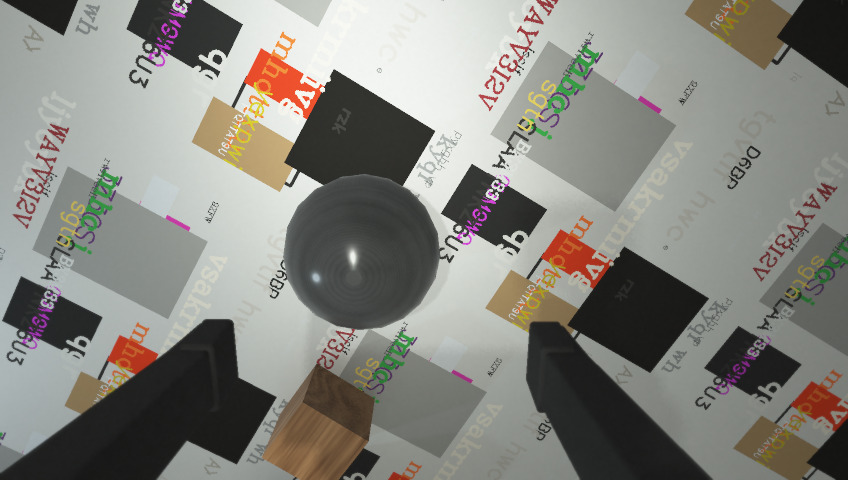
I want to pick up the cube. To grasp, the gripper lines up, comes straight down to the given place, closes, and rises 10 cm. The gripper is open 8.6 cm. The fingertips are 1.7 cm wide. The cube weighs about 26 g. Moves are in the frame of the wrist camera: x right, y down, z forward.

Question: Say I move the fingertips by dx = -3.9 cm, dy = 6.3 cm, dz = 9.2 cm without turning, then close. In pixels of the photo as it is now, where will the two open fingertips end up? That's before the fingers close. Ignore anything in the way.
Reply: (220, 445) and (406, 446)

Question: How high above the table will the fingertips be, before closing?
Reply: 3.2 cm

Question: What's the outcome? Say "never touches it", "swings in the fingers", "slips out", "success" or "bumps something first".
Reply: success

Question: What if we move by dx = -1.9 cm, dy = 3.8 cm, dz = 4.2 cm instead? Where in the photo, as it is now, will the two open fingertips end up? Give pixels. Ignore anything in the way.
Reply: (223, 430) and (454, 431)

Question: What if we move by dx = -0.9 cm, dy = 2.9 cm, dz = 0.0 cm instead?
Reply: (204, 448) and (495, 449)

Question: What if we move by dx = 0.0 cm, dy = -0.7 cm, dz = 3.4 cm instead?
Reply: (268, 310) and (508, 312)
